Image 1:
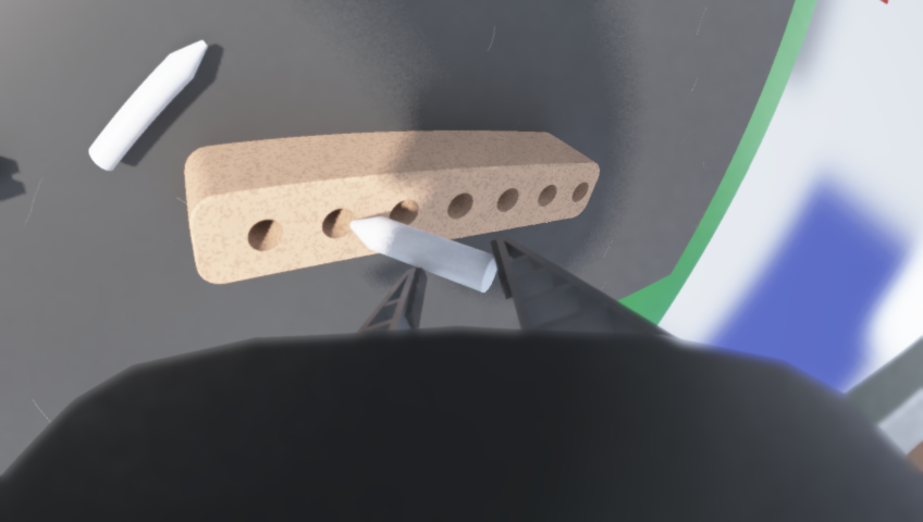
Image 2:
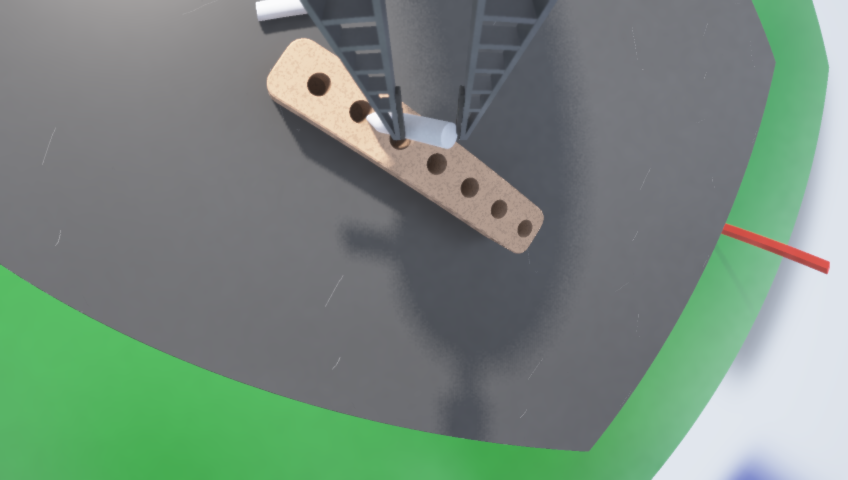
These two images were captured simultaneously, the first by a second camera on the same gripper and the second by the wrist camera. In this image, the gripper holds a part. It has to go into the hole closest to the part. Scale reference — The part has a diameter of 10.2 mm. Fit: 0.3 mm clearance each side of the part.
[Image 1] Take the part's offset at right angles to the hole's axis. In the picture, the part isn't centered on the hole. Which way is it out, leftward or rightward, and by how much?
Rightward, 3.5 mm

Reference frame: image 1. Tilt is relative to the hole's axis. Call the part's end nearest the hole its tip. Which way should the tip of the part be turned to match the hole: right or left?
Right

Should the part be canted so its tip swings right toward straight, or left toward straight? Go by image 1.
Right

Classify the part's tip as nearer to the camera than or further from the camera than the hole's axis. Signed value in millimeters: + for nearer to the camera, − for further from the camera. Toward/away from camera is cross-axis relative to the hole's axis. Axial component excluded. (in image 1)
-2.8

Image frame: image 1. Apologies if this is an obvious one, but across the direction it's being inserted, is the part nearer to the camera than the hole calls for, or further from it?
further
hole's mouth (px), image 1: [338, 223]
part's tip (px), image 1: [353, 224]
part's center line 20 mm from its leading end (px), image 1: [407, 244]
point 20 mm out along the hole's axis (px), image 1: [364, 263]
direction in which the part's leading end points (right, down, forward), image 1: [-0.89, -0.32, 0.33]
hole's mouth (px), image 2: [360, 111]
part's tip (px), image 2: [368, 118]
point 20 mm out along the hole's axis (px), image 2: [371, 110]
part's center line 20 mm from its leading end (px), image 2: [400, 124]
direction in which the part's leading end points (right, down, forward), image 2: [-0.75, -0.34, 0.56]
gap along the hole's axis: 0.8 mm
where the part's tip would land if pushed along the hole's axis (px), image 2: [368, 118]
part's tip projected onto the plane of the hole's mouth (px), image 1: [352, 222]

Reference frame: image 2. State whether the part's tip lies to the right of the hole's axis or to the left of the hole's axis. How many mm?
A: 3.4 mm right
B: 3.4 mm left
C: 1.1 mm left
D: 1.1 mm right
A

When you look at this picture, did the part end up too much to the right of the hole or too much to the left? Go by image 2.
right
